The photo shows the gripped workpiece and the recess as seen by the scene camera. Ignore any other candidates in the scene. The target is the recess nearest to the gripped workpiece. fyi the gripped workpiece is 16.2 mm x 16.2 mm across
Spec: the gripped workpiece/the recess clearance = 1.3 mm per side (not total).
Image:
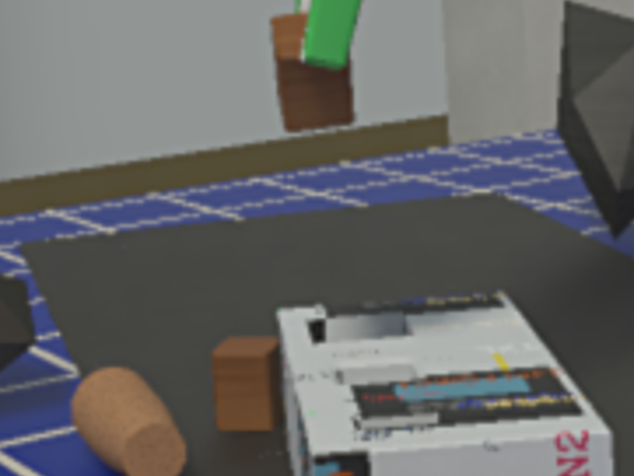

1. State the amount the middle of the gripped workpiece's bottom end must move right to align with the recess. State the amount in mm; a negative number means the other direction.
10.0
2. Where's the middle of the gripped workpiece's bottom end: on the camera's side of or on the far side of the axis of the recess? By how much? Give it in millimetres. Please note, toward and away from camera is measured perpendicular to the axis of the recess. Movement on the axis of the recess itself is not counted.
Unclear from this view: somewhere between 7.0 mm to the camera's side and 6.0 mm to the far side. I'd look again from closer, or from another side.
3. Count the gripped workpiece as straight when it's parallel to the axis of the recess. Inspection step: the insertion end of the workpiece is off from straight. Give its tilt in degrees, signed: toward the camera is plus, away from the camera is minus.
-30°
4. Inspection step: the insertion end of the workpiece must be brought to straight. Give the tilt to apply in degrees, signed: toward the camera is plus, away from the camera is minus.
30°
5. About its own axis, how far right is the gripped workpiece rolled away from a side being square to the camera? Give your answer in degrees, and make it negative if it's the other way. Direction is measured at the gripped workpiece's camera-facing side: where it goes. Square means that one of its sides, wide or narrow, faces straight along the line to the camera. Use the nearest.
5
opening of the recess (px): [376, 370]
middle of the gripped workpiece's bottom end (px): [315, 108]
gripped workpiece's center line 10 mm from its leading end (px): [313, 74]
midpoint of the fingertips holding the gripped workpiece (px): [316, 58]
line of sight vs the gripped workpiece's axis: 52 degrees
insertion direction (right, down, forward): [0.07, 0.99, 0.12]
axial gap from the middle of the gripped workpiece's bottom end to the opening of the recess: 62.3 mm
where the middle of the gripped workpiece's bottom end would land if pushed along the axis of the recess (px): [333, 375]
